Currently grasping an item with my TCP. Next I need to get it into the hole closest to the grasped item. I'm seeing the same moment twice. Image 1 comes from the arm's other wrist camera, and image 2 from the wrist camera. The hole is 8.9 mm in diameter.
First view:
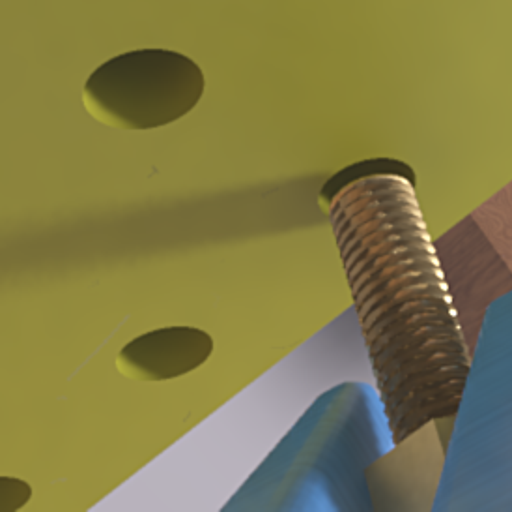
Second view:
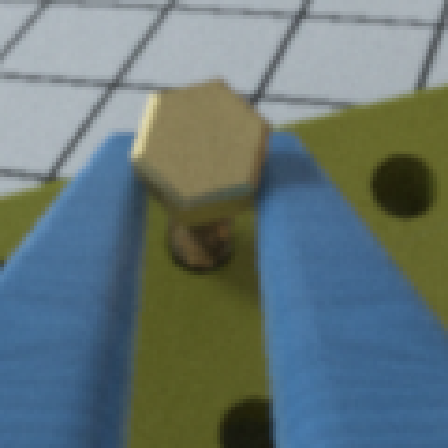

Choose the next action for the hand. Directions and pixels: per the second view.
It's lined up and straight, so slide it straight in.
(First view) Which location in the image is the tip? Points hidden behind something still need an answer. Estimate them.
(370, 200)
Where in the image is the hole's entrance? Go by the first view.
(367, 190)
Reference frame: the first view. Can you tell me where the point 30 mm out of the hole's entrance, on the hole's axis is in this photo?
(463, 493)
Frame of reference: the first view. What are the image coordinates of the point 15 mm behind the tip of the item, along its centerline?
(414, 341)
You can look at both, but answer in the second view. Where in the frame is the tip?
(201, 236)
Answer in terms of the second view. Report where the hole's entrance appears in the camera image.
(201, 239)
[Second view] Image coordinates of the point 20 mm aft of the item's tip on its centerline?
(201, 182)
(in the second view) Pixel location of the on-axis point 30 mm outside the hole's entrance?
(200, 153)
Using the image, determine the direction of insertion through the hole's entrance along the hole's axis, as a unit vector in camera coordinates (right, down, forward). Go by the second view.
[0.00, 0.37, 0.93]
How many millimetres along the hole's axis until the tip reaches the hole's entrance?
1.1 mm
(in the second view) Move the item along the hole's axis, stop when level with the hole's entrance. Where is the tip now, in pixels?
(201, 239)
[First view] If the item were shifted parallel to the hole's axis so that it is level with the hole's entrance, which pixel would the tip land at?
(367, 191)
